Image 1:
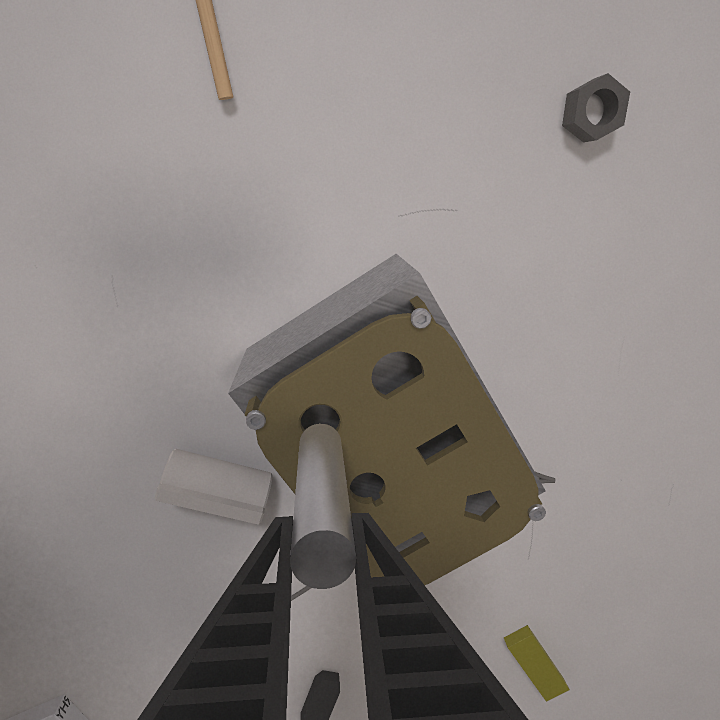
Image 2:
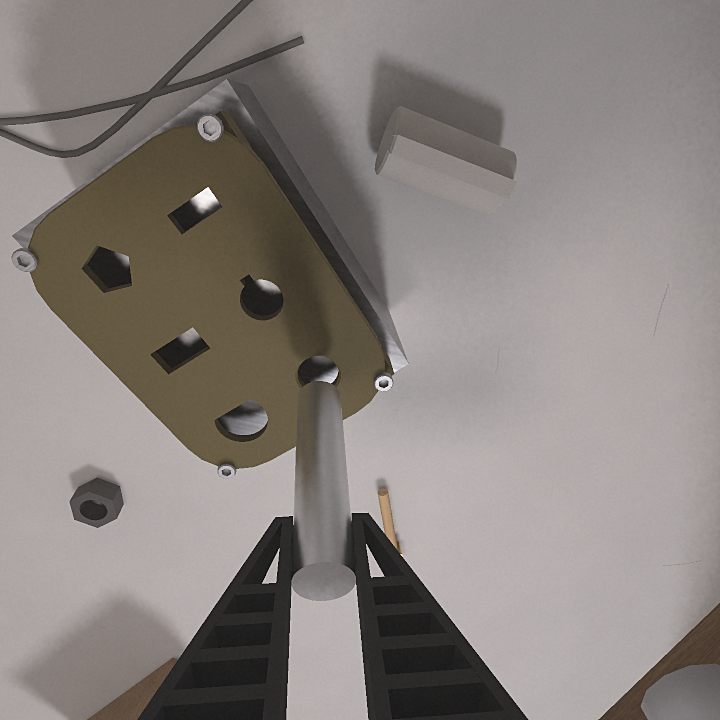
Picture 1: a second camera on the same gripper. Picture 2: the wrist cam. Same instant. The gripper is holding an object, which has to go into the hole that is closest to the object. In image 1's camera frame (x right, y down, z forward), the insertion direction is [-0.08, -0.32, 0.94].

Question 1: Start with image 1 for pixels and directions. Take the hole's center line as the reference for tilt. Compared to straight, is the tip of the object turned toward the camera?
No
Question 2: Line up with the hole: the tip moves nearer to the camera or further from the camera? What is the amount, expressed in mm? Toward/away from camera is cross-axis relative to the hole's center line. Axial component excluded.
0.2 mm further
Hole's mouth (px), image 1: [320, 423]
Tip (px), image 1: [320, 443]
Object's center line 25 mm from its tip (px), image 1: [321, 482]
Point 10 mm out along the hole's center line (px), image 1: [320, 439]
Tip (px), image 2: [319, 398]
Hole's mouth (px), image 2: [318, 375]
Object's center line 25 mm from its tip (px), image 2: [320, 463]
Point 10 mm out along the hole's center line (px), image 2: [318, 392]
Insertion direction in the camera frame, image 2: [-0.08, -0.45, 0.89]
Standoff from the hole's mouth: 13.0 mm
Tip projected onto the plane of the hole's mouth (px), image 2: [318, 376]
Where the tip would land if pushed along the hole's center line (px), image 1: [319, 423]
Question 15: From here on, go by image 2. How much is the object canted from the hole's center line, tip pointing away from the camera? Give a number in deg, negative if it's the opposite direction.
-6
